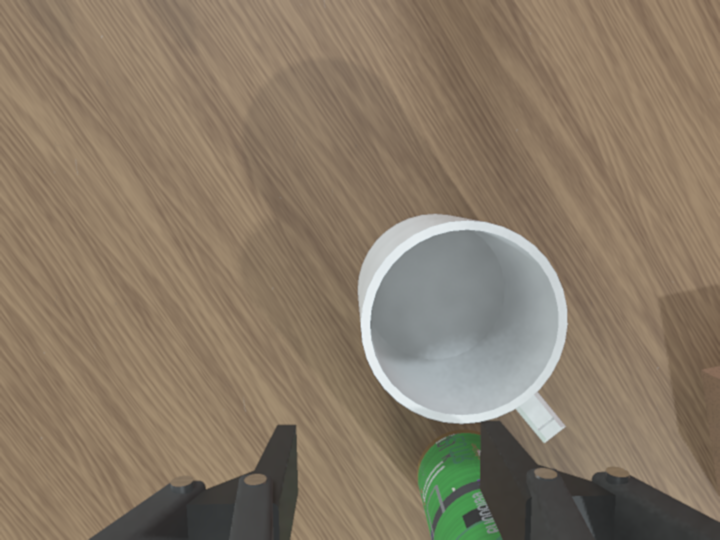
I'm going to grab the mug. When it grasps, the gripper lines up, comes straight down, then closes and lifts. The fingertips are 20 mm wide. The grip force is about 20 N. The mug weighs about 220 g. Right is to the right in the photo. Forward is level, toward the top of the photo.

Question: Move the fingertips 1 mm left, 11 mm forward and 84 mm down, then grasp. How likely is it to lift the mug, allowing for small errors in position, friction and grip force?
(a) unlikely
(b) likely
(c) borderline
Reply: b

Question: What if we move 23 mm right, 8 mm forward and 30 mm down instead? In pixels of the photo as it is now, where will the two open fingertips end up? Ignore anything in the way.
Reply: [375, 392] and [528, 389]

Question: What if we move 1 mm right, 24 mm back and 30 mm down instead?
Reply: [311, 486] and [461, 483]

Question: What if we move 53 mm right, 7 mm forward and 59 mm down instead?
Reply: [451, 368] and [583, 366]
